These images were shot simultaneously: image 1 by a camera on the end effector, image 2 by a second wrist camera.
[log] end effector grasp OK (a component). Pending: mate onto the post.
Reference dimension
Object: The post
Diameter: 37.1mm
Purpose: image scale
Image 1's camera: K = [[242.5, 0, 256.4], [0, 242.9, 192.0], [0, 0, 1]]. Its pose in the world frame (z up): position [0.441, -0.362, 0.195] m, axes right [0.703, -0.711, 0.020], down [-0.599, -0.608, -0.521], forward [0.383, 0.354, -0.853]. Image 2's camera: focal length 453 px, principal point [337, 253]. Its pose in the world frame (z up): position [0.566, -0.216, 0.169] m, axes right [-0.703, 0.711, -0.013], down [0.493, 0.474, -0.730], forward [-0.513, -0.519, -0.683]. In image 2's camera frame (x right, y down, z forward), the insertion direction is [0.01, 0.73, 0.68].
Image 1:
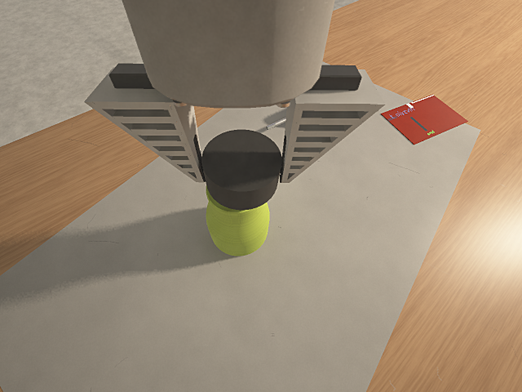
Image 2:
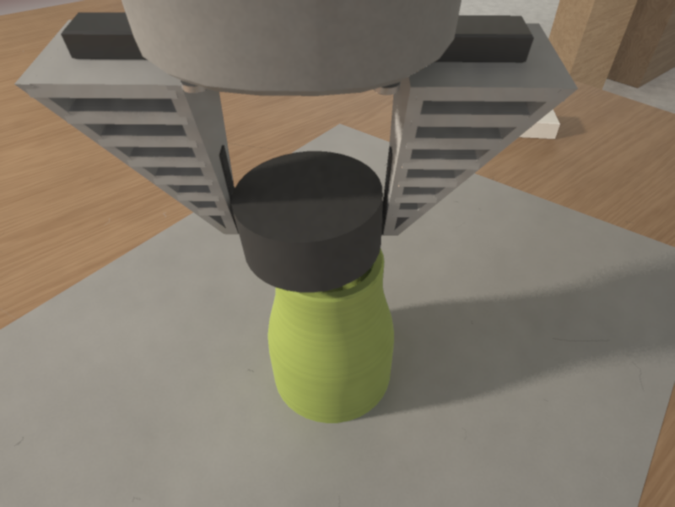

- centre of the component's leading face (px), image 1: [242, 178]
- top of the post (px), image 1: [235, 186]
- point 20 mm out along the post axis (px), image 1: [233, 167]
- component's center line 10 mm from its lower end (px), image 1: [242, 168]
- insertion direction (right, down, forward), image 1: [-0.02, 0.52, 0.85]
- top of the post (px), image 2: [328, 257]
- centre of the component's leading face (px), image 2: [312, 241]
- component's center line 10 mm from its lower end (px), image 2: [309, 217]
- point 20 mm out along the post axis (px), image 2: [326, 209]
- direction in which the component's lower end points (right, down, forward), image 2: [0.04, 0.72, 0.70]
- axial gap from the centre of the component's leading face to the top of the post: 7.9 mm
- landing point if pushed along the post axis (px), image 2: [313, 259]
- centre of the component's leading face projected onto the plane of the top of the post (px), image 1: [242, 186]
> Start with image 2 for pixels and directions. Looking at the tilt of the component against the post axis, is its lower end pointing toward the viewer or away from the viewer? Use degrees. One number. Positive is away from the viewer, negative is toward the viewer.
1
